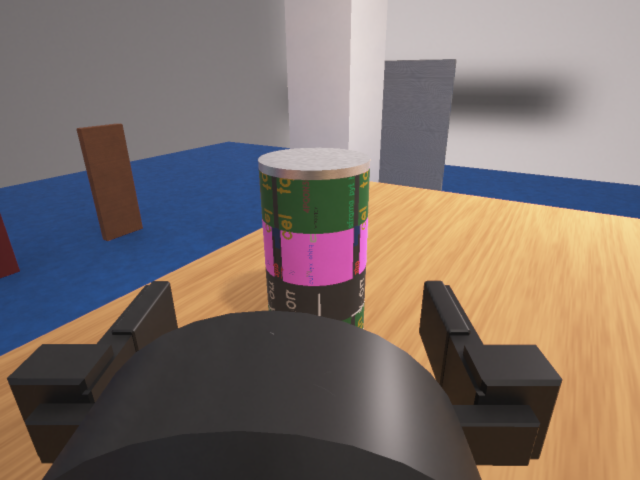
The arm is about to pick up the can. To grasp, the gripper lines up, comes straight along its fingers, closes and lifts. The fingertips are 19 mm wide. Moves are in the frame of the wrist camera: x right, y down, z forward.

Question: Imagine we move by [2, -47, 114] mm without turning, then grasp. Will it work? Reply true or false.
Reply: true

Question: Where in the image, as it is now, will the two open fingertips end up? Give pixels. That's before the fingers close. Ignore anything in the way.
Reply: [242, 203] and [377, 202]

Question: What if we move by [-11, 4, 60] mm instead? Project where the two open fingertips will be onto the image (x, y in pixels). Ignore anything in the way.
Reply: [196, 296] and [368, 295]

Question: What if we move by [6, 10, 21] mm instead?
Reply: [208, 322] and [421, 322]

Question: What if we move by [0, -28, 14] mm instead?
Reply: [188, 228] and [411, 227]

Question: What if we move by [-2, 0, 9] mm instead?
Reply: [177, 303] and [408, 303]
